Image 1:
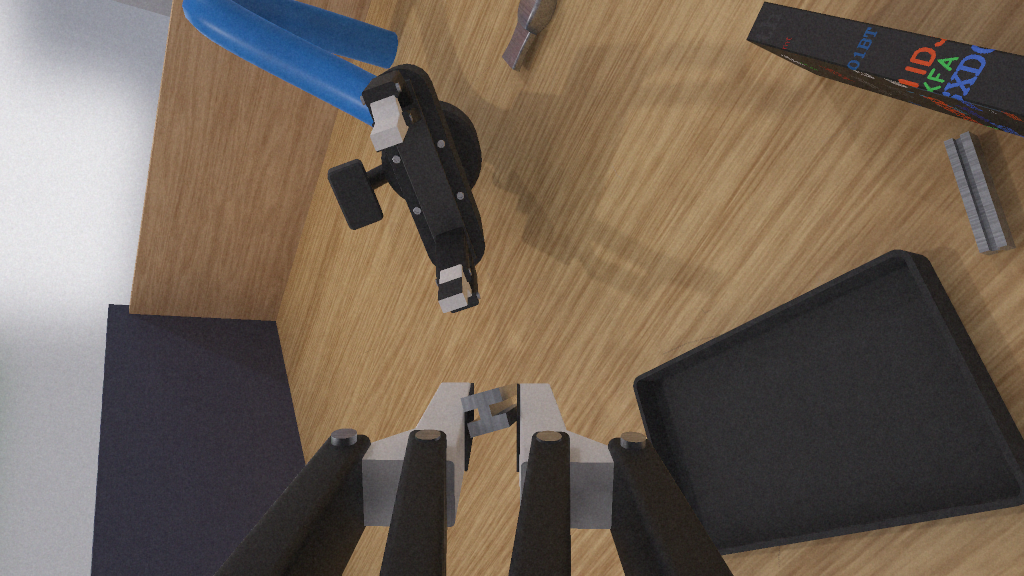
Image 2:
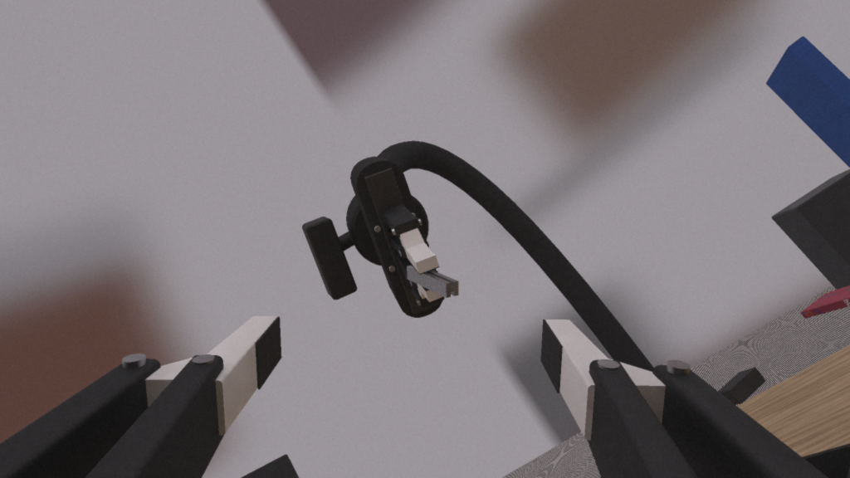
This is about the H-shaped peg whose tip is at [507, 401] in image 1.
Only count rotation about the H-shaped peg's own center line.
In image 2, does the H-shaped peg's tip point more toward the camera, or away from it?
toward
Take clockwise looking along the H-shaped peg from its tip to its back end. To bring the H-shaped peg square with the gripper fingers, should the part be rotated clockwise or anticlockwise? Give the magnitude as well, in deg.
anticlockwise, 16 deg
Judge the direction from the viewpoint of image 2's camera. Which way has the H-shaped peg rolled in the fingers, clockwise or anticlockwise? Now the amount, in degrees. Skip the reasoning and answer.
clockwise, 16 deg
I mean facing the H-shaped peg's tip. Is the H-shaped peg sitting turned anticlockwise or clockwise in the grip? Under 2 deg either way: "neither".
clockwise
